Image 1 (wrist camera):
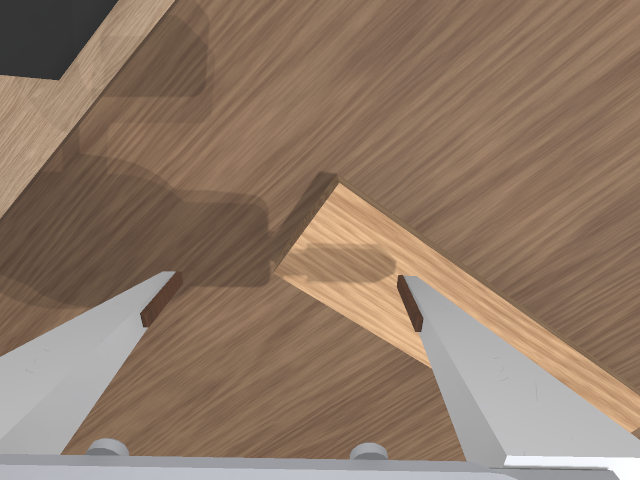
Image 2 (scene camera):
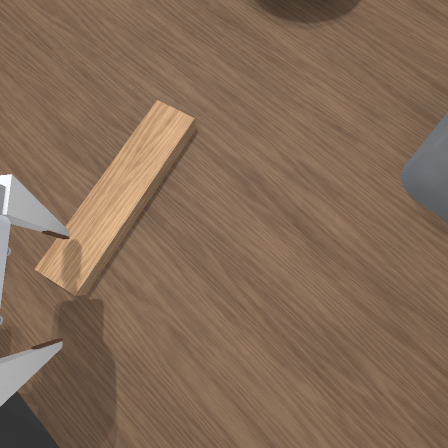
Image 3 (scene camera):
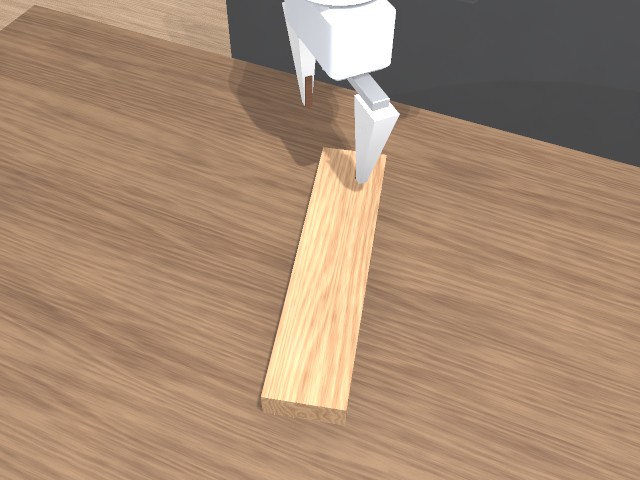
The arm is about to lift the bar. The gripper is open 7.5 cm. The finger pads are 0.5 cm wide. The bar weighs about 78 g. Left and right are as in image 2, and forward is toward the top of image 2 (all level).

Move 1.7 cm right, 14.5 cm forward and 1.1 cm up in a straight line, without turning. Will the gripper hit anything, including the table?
No.
